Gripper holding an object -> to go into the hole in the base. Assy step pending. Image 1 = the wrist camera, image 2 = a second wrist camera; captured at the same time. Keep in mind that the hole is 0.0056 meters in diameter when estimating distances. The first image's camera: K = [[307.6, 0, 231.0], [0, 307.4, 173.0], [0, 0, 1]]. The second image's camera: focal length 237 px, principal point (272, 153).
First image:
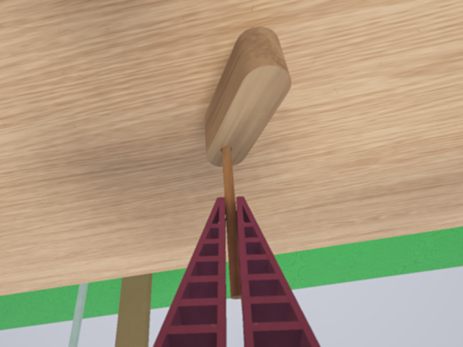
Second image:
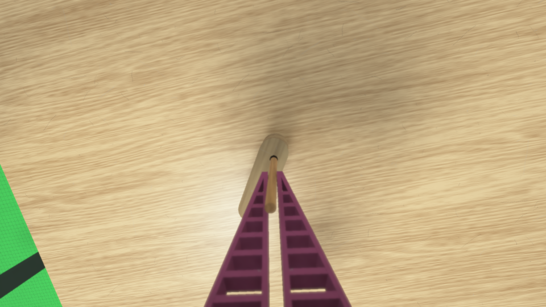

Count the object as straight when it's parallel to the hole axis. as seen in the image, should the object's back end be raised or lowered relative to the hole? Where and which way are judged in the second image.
it should be raised.

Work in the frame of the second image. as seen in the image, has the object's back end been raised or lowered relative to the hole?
it's been lowered.

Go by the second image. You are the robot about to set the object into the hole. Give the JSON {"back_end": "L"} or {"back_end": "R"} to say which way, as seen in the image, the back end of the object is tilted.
{"back_end": "R"}

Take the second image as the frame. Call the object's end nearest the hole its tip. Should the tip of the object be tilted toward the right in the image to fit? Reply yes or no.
yes

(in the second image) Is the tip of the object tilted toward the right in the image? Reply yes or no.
no
